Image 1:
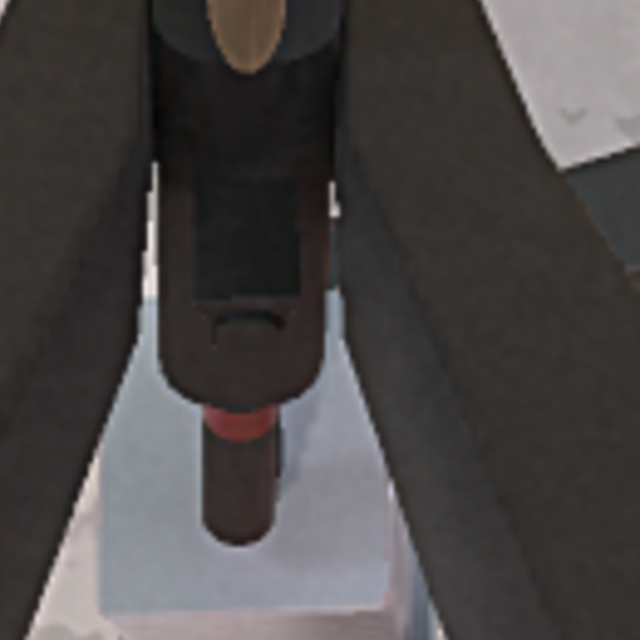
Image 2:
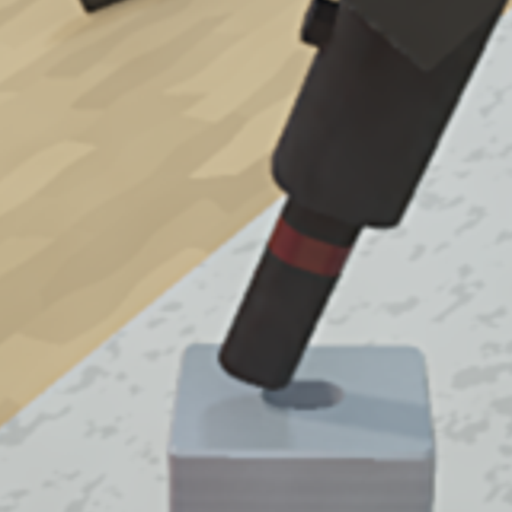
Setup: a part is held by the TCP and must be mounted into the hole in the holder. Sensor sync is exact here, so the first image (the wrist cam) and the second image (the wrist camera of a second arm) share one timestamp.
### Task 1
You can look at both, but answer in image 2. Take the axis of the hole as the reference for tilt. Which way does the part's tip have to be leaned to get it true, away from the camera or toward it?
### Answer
Toward

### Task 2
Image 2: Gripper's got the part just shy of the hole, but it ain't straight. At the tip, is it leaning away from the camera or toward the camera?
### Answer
Away

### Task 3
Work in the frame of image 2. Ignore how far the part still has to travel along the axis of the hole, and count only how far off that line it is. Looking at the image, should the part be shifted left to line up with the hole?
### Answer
No

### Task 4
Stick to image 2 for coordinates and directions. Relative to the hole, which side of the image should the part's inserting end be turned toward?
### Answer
Right

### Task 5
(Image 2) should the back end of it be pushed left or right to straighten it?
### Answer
left
